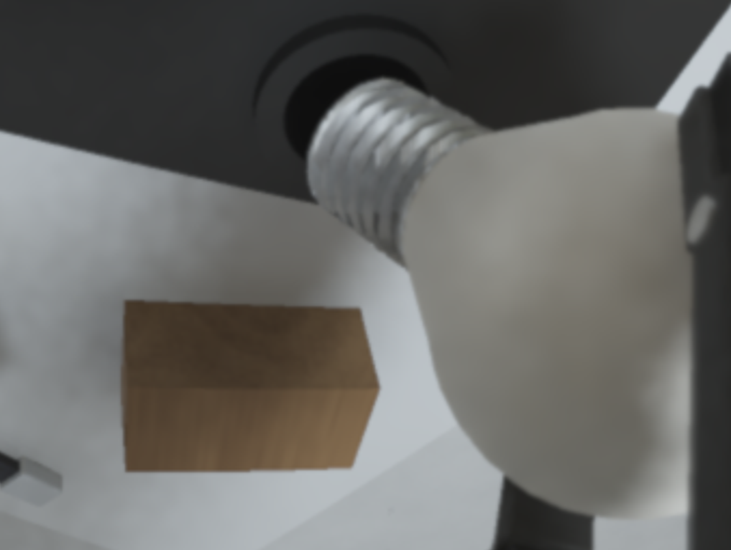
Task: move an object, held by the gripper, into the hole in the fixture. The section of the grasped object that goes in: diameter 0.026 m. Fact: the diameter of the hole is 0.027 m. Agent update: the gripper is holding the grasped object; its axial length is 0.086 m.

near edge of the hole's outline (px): [343, 56]

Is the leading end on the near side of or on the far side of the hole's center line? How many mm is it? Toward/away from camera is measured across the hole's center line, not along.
1.0 mm to the near side

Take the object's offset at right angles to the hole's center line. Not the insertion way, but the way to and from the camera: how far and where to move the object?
1.0 mm farther from the camera
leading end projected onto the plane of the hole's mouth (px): [356, 111]
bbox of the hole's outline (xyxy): [283, 54, 430, 172]
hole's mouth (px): [357, 116]

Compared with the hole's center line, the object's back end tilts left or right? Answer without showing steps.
right

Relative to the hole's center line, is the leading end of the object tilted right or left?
left
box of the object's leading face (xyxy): [309, 82, 418, 210]
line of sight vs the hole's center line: 39°

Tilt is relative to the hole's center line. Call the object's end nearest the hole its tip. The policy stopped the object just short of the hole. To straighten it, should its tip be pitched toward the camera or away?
Its tip should be pitched toward the camera.

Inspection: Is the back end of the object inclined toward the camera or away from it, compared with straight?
The back end is inclined 5° toward the camera.
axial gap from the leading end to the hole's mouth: 9.9 mm
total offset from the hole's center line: 1.0 mm
